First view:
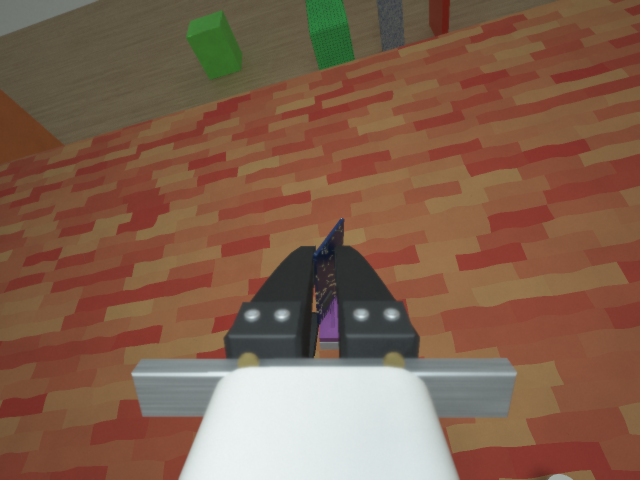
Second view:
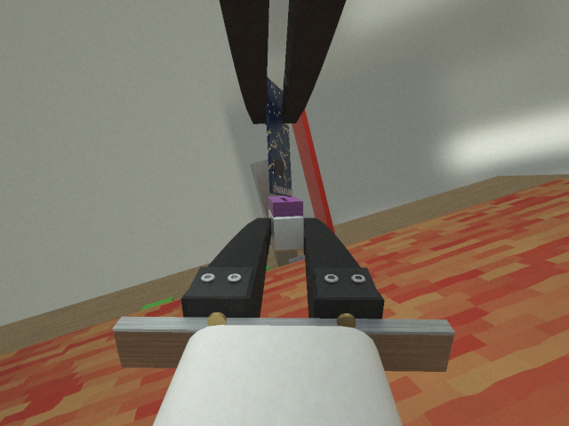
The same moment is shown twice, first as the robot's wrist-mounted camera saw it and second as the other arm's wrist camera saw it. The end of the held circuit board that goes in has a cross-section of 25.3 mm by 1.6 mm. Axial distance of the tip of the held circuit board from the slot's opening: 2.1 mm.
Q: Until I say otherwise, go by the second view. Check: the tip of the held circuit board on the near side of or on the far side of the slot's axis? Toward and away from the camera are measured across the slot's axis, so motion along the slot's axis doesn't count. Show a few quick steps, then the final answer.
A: The second view: leading end at (281, 195), slot at (283, 198)
The first view: leading end at (330, 306), slot at (332, 304)
Let g be the gap along the axis, d the offset away from the second view's camera, and s the offset to the right in the second view
s ≈ -1.0 mm
In the second view it looks 2.0 mm out along the axis: 1.0 g + 0.08 d = 2.0
In the first view it looks -1.1 mm out along the axis: 0.37 g + 0.93 d - 0.09 s = -1.1
Solving: g = 2.2 mm, d = -2.1 mm
=> near side
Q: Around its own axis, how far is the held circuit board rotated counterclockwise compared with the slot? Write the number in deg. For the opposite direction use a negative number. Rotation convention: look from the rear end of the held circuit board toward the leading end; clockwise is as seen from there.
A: -29
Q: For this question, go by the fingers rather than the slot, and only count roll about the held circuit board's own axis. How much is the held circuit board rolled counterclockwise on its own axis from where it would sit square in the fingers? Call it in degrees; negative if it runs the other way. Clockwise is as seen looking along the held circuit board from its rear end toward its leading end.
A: -29
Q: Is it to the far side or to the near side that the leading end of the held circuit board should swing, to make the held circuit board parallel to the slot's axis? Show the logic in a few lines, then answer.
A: If it were straight, the held circuit board would be seen about 86° from end-on
It's seen about 96° from end-on
Its rear end leans 96 - 86 = 10° to the far side, so its leading end points to the near side
=> far side
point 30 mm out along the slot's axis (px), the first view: (331, 281)
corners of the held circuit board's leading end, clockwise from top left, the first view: (339, 289), (341, 290), (319, 325), (317, 323)
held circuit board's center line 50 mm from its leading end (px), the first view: (329, 247)
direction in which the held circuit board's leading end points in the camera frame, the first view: [0.03, 0.67, 0.74]
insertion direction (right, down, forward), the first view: [0.03, 0.53, 0.85]
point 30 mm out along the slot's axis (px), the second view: (281, 141)
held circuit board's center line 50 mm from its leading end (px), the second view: (277, 101)
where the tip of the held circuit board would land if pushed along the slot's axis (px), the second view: (281, 199)
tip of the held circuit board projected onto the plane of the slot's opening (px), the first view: (330, 308)
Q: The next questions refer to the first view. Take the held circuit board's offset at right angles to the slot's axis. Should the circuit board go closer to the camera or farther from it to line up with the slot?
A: Farther
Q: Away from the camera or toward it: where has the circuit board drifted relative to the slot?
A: Toward it
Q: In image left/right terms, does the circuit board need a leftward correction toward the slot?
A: No
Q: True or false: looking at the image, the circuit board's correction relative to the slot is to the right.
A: True
